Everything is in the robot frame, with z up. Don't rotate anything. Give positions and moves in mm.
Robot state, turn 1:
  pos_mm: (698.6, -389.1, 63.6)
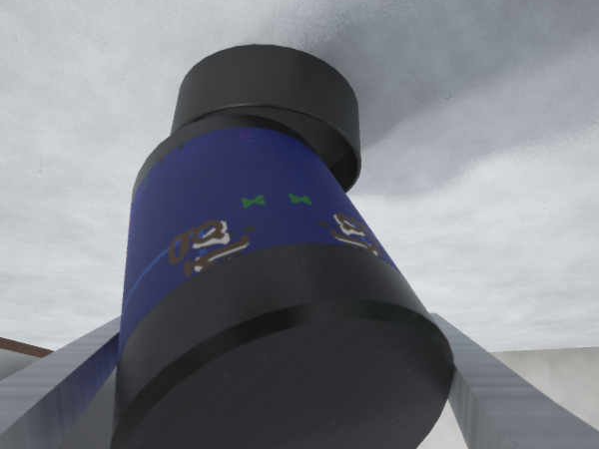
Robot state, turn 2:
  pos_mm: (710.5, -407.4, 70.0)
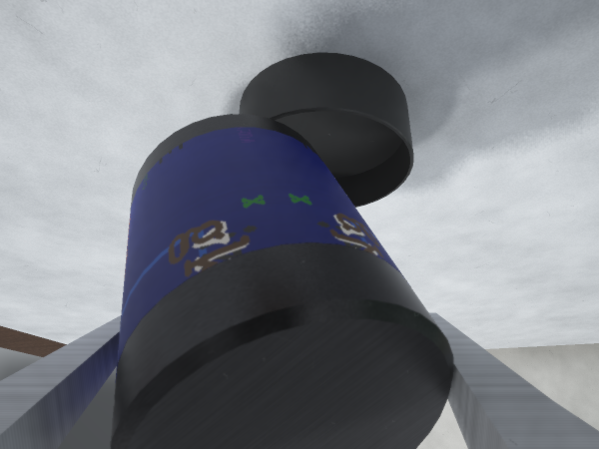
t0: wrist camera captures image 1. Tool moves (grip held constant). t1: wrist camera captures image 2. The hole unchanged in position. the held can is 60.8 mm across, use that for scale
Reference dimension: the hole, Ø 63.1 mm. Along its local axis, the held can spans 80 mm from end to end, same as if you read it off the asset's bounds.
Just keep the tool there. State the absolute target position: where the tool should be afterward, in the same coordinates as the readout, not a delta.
(710.5, -407.4, 70.0)
